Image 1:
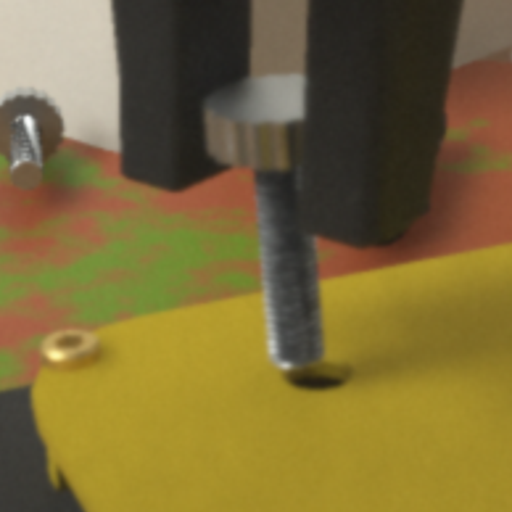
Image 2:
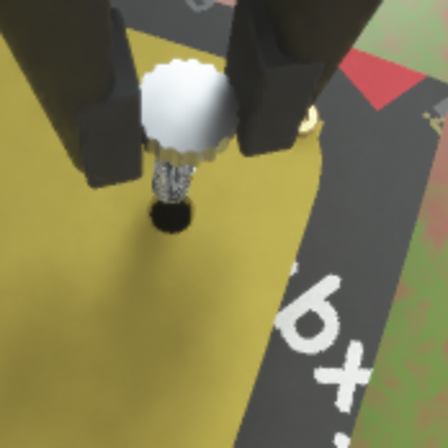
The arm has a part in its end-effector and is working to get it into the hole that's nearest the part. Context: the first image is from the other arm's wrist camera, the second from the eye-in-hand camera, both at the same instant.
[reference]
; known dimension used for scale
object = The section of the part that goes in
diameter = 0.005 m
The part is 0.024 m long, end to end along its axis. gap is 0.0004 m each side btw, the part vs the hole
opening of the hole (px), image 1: (317, 372)
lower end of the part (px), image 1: (297, 356)
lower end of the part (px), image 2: (170, 186)
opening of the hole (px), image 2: (171, 212)
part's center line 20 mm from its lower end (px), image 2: (184, 120)
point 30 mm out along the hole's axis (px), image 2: (184, 124)
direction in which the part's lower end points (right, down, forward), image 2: [-0.03, 0.13, 0.99]
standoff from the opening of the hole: 2.7 mm
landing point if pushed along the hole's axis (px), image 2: (169, 193)
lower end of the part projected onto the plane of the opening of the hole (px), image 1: (297, 383)

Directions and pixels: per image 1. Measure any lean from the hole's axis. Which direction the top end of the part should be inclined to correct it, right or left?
It should be inclined to the right.

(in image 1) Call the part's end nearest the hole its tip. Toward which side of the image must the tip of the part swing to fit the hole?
Left

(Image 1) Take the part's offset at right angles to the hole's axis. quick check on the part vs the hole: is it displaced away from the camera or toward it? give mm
toward the camera, 2.0 mm
